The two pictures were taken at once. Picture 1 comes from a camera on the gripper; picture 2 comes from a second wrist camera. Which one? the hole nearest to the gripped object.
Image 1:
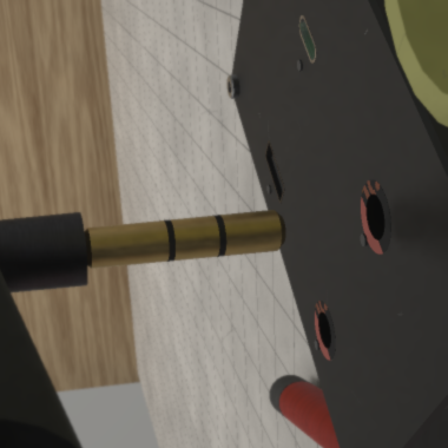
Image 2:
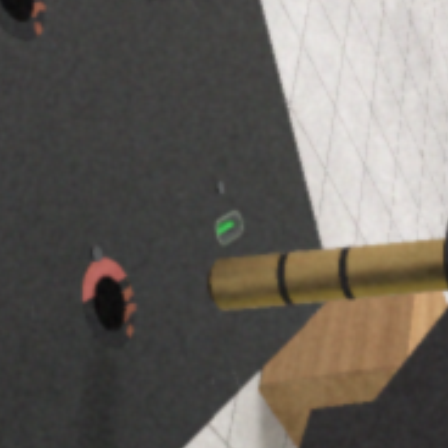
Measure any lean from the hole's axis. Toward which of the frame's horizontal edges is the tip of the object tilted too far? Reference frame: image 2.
Toward the top edge
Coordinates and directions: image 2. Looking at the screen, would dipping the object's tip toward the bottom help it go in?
Yes
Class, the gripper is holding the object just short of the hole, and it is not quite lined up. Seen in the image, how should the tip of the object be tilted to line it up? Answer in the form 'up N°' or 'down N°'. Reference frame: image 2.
down 3°
